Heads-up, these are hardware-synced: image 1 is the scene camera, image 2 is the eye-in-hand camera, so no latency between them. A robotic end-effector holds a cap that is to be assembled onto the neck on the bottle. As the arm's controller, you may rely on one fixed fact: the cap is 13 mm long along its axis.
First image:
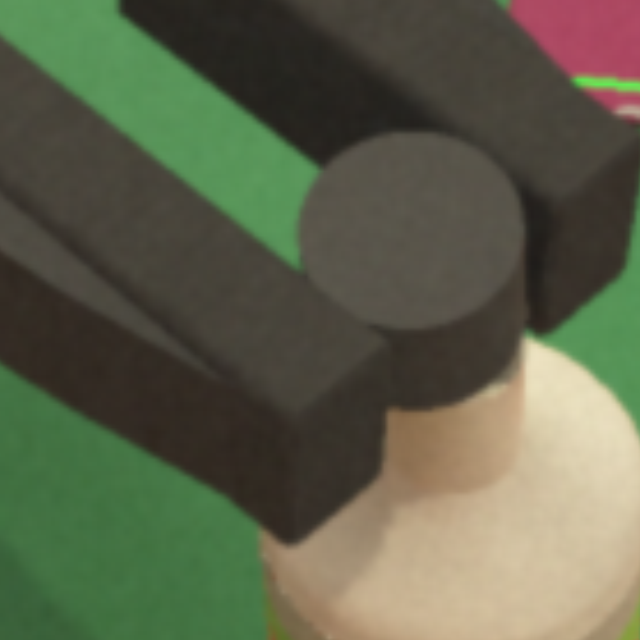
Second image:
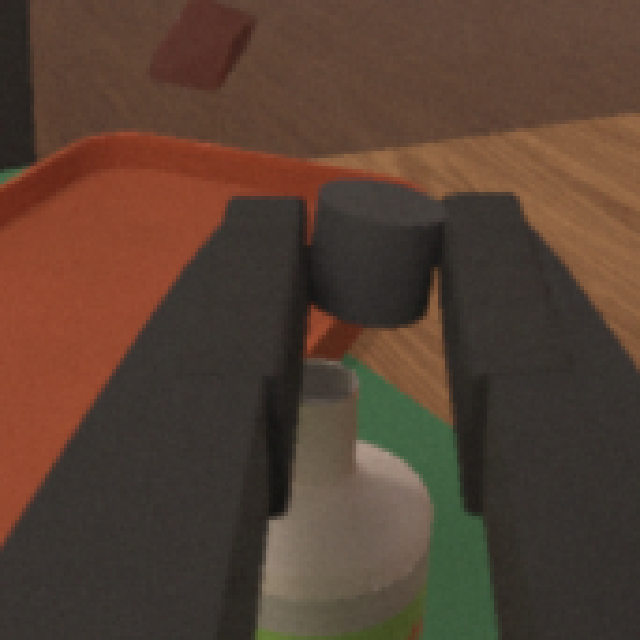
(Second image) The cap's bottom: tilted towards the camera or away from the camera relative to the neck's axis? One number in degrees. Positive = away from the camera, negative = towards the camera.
-4.3
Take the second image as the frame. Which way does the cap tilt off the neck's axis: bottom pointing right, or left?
Left
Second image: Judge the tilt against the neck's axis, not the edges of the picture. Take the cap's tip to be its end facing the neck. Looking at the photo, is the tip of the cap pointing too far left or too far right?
It's pointing too far left.
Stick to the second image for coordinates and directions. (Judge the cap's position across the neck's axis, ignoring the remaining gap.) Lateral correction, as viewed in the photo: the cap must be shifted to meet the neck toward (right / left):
Left
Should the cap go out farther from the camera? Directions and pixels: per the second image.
No
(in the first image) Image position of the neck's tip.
(456, 345)
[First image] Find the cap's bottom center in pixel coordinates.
(417, 316)
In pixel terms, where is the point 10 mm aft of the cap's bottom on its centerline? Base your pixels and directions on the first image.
(412, 248)
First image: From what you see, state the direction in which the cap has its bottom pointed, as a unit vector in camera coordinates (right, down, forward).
[0.06, 0.44, 0.90]
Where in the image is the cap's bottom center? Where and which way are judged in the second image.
(365, 301)
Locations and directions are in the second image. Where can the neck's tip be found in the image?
(316, 380)
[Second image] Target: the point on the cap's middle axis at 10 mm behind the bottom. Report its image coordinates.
(379, 222)
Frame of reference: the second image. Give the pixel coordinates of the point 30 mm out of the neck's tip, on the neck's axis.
(322, 147)
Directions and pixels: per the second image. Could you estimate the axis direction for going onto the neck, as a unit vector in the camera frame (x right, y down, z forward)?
[-0.03, 0.95, 0.31]
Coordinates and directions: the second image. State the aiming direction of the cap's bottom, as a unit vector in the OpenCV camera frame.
[-0.17, 0.96, 0.24]
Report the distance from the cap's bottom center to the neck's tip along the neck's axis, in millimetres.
10.3 mm
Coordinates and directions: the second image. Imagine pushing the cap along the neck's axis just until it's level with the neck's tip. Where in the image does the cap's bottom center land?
(361, 376)
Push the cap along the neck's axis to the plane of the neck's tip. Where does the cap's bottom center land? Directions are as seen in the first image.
(418, 400)
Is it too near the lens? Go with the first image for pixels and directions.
Yes
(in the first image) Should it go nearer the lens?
No
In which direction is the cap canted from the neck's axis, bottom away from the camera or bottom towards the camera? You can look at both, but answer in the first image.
Away
